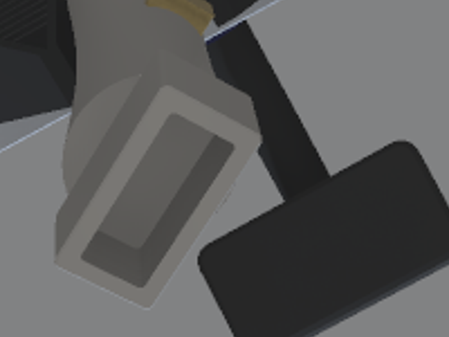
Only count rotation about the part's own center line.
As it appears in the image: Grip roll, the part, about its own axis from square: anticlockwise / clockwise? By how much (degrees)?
30.3° anticlockwise
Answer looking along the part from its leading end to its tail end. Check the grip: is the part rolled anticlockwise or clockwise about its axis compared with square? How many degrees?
30.3° anticlockwise
